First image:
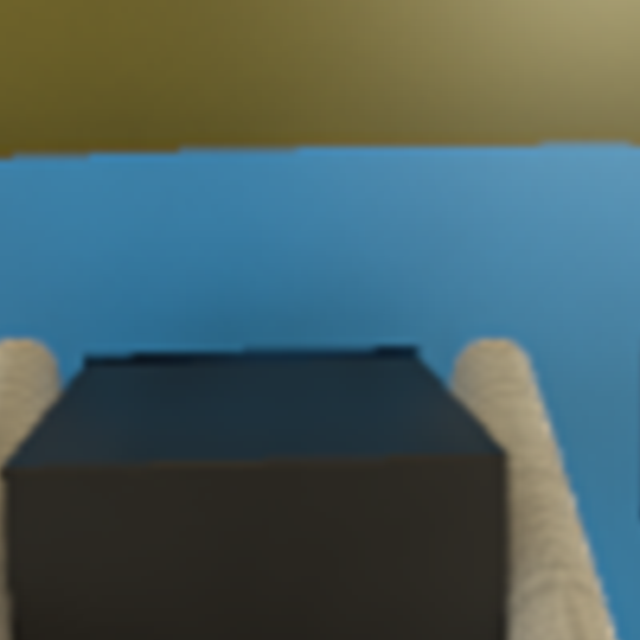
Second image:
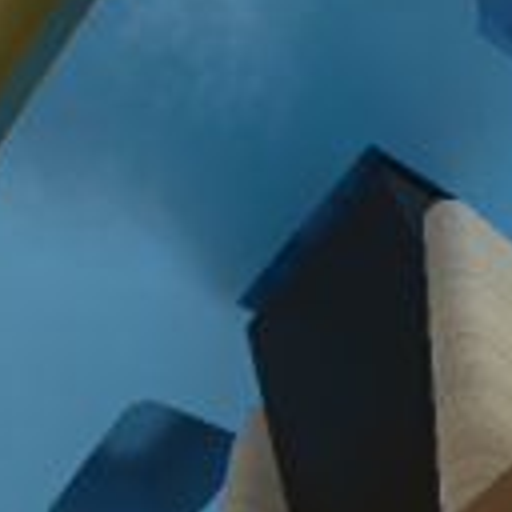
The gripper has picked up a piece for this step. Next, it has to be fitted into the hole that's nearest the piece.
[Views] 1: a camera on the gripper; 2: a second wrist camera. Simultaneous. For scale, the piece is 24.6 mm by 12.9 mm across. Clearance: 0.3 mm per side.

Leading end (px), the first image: (252,448)
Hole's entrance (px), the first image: (254,439)
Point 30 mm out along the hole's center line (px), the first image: (255,517)
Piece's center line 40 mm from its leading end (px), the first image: (257,574)
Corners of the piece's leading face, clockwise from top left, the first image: (81,366), (419,357), (421,530), (88,539)
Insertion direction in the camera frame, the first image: [0.00, -0.19, 0.98]
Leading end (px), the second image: (354,272)
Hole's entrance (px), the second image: (345,251)
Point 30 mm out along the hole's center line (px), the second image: (412,428)
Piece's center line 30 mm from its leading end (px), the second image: (423,460)
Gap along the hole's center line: 4.3 mm
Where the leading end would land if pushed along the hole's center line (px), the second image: (346,250)
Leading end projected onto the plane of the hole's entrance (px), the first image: (252,439)
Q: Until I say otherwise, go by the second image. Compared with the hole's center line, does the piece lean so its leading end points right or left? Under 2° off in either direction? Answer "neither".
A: neither
